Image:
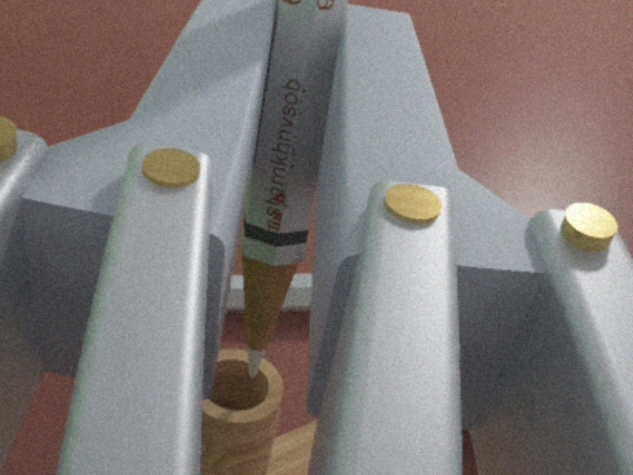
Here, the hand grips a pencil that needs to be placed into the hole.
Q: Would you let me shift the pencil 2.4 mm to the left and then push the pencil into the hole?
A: Not yet. Tilt the pencil's top 17 deg nearer to the camera, pivoting on its bottom. Then make that move, and guide it straight in.
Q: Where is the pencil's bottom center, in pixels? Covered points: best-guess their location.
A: (252, 375)
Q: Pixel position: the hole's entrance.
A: (235, 384)
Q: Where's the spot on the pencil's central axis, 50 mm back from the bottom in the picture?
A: (304, 42)
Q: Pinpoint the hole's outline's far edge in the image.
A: (238, 359)
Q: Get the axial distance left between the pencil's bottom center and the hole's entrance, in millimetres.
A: 3.4 mm
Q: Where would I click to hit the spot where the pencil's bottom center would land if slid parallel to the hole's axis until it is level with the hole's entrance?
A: (250, 388)
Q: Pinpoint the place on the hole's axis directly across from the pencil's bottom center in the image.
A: (236, 370)
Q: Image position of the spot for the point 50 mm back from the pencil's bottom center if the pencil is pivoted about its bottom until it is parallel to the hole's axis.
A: (298, 78)
